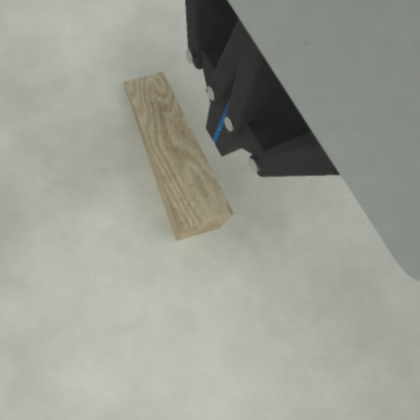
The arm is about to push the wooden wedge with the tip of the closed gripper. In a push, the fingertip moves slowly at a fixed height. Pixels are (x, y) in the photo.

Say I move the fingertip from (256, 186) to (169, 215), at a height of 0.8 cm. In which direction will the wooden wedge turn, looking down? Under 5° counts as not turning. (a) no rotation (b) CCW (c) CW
c

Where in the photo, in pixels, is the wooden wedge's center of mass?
(178, 167)
